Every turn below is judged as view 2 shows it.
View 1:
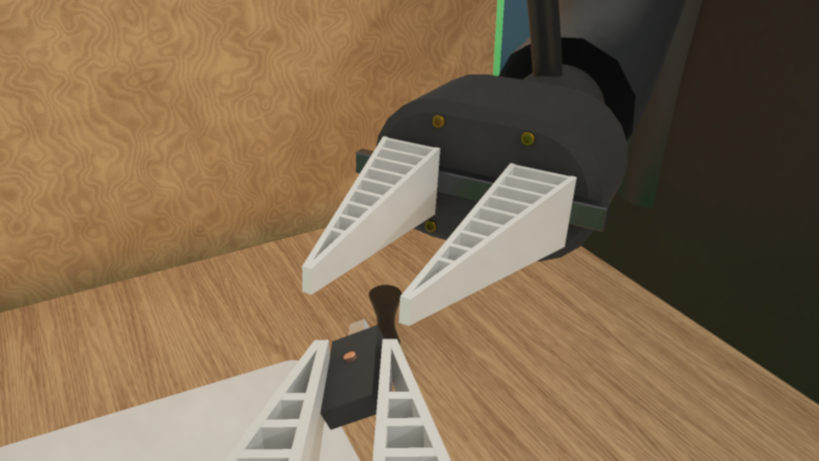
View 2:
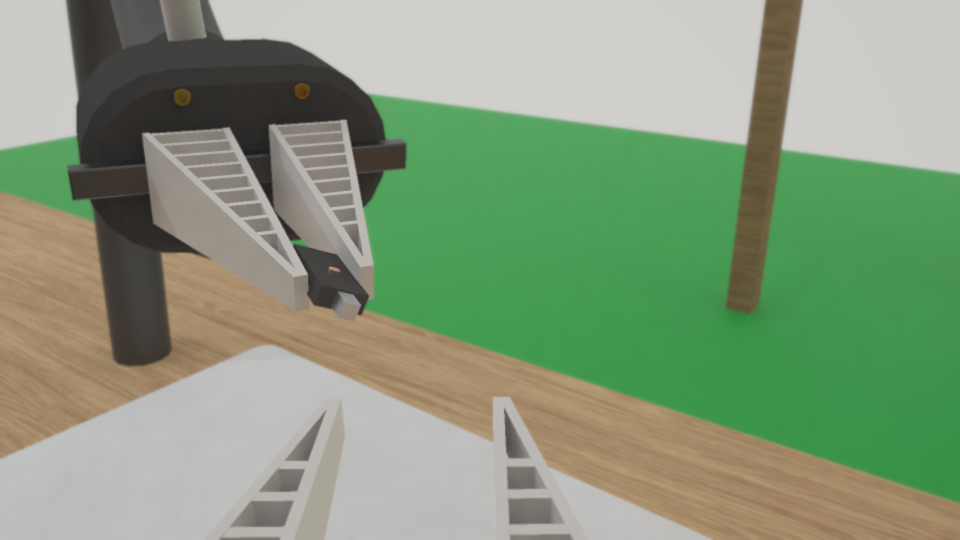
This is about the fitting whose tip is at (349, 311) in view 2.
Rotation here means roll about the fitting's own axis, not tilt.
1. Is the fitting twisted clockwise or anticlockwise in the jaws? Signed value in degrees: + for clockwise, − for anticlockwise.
+23
